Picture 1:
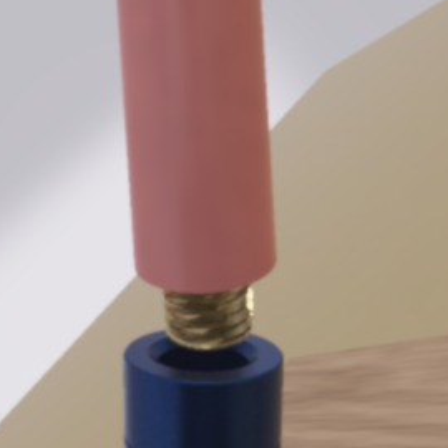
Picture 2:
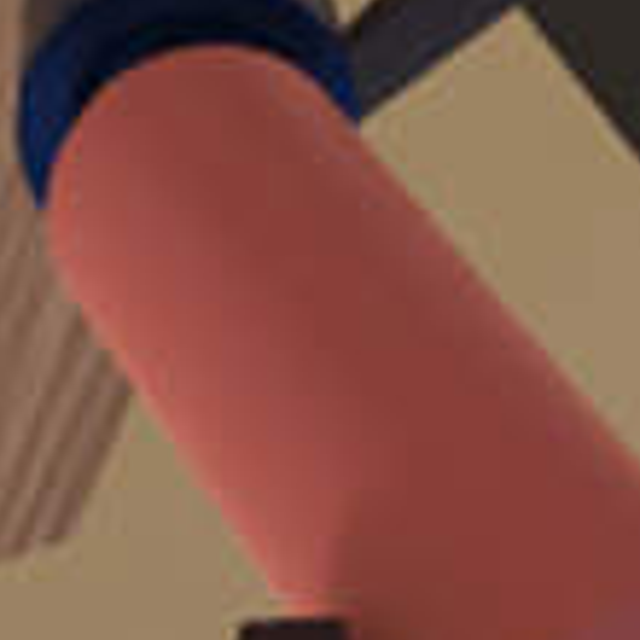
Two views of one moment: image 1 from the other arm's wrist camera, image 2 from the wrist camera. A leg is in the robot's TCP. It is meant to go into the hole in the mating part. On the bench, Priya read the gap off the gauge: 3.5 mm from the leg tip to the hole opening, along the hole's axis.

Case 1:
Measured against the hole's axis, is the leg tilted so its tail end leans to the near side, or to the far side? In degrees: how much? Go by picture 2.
near side, 4.0°
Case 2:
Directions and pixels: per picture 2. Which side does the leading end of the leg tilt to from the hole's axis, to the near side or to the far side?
far side
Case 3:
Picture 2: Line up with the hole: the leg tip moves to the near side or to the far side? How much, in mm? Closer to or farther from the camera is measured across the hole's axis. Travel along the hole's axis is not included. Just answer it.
near side, 0.2 mm
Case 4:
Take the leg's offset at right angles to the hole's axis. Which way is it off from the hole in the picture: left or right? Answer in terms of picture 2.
Left
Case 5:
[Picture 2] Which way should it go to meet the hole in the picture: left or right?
Right
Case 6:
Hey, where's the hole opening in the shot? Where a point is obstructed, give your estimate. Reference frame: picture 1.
[203, 351]
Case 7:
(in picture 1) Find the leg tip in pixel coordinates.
[209, 329]
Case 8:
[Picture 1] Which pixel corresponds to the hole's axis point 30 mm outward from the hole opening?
[205, 185]
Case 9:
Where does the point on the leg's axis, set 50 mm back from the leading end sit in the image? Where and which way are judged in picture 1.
[191, 52]
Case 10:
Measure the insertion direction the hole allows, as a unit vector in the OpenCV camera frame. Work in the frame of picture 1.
[0.00, 0.98, 0.18]
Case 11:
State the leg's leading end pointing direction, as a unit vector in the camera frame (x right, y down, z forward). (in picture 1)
[0.08, 0.92, 0.38]
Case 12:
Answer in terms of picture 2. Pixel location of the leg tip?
[164, 148]
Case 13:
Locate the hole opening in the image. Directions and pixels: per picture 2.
[188, 127]
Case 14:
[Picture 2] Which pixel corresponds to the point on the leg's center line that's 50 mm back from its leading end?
[338, 374]
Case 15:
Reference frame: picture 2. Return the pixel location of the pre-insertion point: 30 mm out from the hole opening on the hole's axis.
[202, 284]
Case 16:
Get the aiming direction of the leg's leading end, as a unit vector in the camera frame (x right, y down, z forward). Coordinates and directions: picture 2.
[-0.29, -0.15, 0.94]
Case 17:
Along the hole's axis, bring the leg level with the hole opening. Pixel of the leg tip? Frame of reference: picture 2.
[163, 132]
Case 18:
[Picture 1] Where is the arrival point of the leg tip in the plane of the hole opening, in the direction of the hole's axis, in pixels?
[209, 348]
